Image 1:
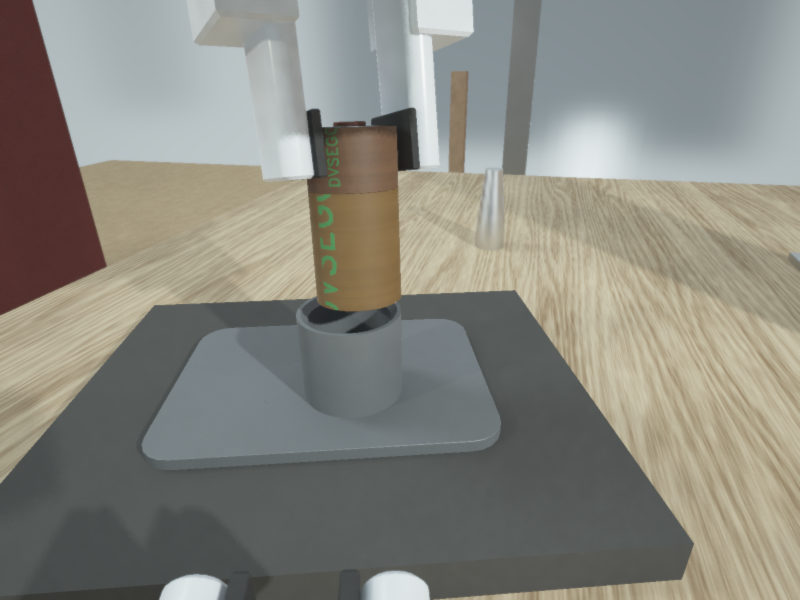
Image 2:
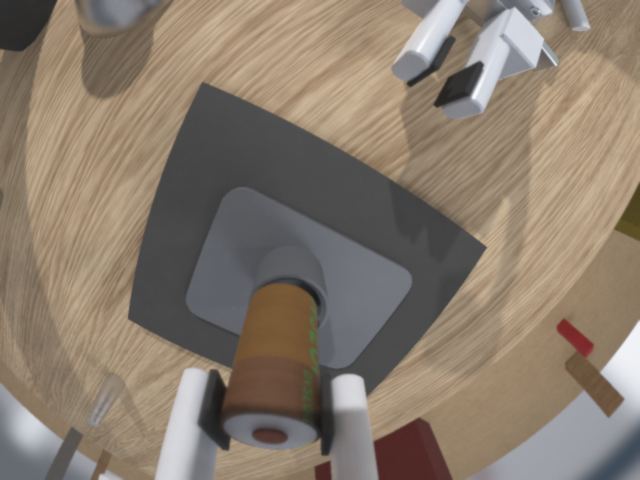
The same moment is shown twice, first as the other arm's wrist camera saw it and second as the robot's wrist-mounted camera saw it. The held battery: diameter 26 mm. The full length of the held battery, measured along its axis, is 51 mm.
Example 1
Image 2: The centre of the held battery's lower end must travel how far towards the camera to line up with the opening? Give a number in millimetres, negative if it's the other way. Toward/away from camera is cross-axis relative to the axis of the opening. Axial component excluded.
-3.5
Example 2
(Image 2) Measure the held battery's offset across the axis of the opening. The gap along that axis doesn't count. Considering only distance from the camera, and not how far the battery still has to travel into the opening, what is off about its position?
It is too close to the camera
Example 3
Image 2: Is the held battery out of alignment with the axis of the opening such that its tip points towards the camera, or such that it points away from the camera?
towards
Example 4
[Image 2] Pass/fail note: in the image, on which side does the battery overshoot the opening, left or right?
Left
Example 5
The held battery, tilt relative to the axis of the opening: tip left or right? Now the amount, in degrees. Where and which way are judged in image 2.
right, 2°
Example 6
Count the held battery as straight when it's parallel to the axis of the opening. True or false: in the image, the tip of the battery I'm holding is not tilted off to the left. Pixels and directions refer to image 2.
True
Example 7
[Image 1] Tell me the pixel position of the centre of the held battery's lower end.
(359, 297)
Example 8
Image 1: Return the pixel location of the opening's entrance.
(349, 310)
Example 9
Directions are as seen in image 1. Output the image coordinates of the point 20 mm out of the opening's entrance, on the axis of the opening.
(345, 250)
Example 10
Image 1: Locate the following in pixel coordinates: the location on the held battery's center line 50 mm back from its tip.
(349, 126)
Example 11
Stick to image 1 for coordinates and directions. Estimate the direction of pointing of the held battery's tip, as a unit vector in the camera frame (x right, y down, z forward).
[0.03, 0.95, 0.32]
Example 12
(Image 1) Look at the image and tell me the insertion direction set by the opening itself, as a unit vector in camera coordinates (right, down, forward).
[0.01, 0.91, 0.42]
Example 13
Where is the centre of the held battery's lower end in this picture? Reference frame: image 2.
(282, 310)
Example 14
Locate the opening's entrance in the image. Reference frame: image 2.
(288, 310)
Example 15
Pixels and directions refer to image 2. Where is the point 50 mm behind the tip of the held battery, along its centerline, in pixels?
(269, 434)
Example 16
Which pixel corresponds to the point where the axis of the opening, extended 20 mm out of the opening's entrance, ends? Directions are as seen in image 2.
(287, 343)
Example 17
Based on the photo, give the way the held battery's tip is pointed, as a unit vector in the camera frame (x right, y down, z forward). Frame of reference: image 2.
[-0.03, -0.44, 0.90]
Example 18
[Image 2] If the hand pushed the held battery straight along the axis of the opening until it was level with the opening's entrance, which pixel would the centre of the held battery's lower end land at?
(283, 302)
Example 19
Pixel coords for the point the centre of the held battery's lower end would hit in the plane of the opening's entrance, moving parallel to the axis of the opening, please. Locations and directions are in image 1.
(360, 313)
